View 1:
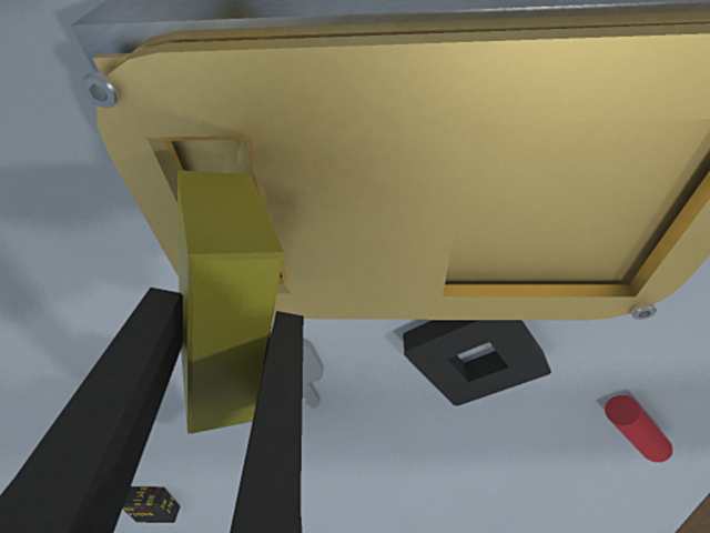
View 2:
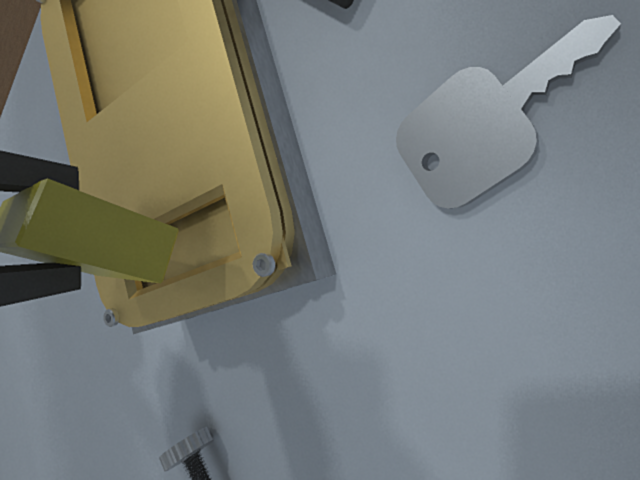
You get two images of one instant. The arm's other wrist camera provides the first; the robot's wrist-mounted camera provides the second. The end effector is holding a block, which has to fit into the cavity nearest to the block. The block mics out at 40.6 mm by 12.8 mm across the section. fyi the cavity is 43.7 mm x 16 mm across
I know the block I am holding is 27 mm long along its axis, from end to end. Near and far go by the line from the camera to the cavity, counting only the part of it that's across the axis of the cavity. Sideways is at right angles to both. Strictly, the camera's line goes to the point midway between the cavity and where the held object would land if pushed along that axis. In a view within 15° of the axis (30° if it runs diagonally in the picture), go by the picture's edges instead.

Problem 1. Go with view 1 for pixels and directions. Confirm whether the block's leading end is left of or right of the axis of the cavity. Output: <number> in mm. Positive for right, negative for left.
-1.9
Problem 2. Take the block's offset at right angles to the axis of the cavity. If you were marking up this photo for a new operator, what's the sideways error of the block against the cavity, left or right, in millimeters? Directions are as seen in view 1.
Left, 1.9 mm
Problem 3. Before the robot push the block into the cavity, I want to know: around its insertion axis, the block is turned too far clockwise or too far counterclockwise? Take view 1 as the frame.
Too far clockwise
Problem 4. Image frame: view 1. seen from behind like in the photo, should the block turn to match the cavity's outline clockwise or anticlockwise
anticlockwise
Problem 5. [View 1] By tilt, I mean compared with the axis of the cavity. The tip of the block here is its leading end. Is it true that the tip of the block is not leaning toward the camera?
Yes
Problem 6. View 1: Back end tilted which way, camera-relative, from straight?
Toward the camera.
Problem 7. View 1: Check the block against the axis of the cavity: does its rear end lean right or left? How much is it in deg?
right, 17°
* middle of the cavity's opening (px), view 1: [232, 229]
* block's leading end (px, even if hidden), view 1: [211, 260]
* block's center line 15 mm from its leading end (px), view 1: [220, 307]
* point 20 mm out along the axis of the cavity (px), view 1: [208, 298]
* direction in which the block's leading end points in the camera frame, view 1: [-0.37, -0.59, 0.72]
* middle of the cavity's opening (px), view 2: [171, 247]
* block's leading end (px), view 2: [135, 255]
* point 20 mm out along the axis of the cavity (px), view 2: [102, 250]
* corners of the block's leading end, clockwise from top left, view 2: [114, 237], [178, 232], [163, 281], [100, 274]
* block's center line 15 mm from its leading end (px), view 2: [71, 236]
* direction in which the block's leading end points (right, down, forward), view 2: [0.63, 0.32, 0.70]
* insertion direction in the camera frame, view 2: [0.47, -0.03, 0.88]
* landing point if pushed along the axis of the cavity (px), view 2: [169, 253]
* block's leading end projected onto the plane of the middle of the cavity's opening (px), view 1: [224, 225]
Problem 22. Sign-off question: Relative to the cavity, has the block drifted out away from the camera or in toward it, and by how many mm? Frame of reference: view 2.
Out away from the camera, 1.0 mm
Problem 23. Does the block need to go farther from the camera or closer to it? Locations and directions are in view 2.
Closer to the camera, by 1.0 mm.
